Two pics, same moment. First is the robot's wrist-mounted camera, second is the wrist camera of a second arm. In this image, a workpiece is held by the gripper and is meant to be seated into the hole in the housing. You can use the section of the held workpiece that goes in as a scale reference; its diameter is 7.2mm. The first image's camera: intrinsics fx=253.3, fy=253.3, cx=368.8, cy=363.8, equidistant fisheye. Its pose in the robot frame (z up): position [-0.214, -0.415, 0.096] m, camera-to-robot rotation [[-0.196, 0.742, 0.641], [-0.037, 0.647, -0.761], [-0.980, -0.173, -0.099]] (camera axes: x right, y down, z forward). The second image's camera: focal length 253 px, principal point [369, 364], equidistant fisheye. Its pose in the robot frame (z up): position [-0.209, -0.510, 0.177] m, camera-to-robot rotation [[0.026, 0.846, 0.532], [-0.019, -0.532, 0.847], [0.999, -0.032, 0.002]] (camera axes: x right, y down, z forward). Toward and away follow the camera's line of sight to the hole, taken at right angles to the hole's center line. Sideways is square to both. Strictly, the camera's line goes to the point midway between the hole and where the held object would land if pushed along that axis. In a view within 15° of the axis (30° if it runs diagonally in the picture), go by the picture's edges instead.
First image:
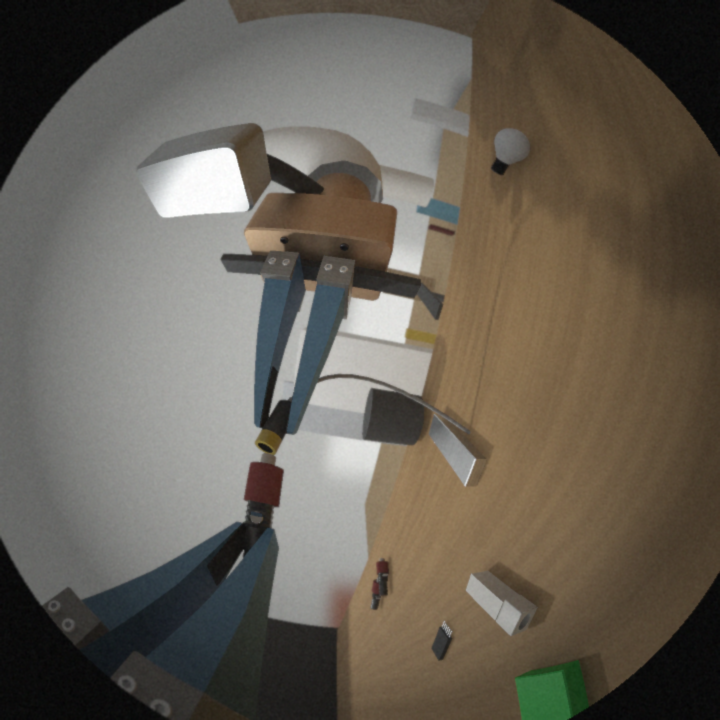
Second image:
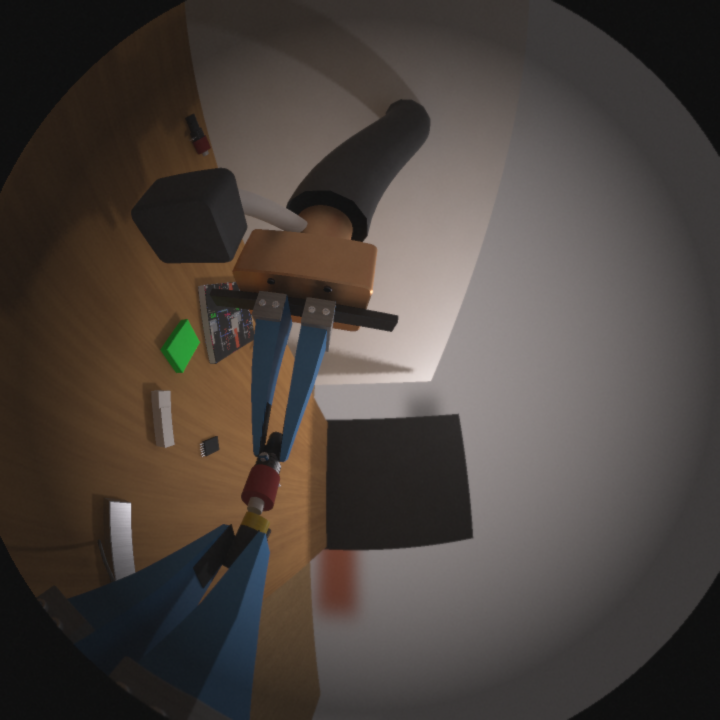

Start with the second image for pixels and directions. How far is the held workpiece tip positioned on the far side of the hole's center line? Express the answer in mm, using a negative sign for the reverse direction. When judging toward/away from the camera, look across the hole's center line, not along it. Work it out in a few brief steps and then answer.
The second image: tip at [254, 511], hole at [257, 518]
The first image: tip at [269, 455], hole at [265, 447]
Let g be the gap along the axis, d the offset away from the second image's camera, and s the offset to the right in the second image
s ≈ -2.8 mm
In the second image it looks 2.3 mm out along the axis: 0.97 g - 0.26 d = 2.3
In the first image it looks 3.3 mm across the axis (right is positive): 0.76 d - 0.65 s = 3.3
Solving: g = 2.9 mm, d = 1.9 mm
So: 1.9

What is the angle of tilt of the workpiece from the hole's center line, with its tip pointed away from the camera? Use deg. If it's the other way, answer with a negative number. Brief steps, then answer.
Tip at [254, 511]
50 mm back along its center line: [276, 443]
If it were straight, that would be at [290, 434]
The difference has a component of 12.1 px away from the camera
At about 0.93 px/mm, that's 12.1 / 0.93 = 13.0 mm
Its rear end leans asin(13.0 / 50) = 15° that way, so its tip points towards the camera
So: -15

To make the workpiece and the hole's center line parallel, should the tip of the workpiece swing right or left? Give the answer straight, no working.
Left

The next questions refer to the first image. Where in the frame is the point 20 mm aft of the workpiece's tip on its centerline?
[262, 497]

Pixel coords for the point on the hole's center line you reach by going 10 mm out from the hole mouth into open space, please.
[256, 465]

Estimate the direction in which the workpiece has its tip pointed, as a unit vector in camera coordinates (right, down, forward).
[0.01, -0.77, 0.63]

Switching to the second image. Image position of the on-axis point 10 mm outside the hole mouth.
[265, 500]

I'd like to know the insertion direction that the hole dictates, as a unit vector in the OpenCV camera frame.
[-0.15, 0.53, -0.83]

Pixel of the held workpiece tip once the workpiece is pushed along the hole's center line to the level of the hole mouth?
[251, 516]

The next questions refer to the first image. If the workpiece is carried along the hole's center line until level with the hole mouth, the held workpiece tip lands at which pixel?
[271, 450]
